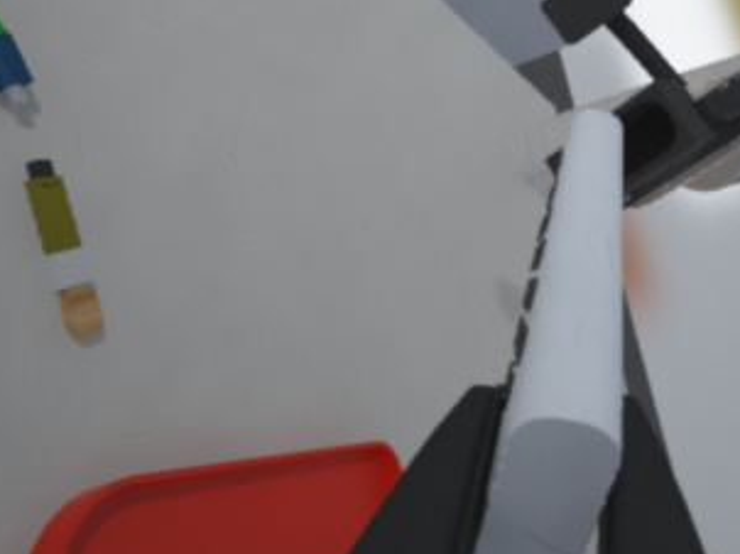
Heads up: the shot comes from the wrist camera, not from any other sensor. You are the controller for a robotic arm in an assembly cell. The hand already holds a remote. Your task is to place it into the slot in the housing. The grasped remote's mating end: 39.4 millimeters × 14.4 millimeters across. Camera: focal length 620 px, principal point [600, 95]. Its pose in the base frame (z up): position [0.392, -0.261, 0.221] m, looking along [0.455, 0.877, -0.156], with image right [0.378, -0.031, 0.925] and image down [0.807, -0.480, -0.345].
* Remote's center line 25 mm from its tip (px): [576, 223]
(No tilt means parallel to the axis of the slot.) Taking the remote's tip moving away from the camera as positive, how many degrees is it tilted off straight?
14.0°
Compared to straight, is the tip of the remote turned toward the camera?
No
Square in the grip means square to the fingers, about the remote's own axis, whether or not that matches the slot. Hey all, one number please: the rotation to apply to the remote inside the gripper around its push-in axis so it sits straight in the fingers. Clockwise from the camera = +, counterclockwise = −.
-12.5°
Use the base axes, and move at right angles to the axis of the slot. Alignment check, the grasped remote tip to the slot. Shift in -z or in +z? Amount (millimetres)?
0.8 mm -z
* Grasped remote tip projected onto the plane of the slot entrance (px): [622, 161]
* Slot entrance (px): [616, 151]
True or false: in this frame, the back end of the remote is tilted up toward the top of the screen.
False
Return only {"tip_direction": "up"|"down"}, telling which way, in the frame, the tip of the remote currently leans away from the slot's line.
{"tip_direction": "up"}
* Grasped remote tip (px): [582, 173]
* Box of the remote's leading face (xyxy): [545, 108, 622, 233]
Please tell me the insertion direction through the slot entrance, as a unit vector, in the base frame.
[0.56, 0.80, 0.23]
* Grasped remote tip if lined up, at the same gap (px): [576, 162]
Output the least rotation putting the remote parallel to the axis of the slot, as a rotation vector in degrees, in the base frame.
[13, -2, -26]
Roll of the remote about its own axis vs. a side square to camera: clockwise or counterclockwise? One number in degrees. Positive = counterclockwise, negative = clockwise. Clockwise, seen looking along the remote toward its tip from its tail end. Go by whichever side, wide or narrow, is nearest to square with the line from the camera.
-8.4
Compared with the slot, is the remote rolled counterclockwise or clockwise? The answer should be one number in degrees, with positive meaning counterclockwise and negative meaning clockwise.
35.8
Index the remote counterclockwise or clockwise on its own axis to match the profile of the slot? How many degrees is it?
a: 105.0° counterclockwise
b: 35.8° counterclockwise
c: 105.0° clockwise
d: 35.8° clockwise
d
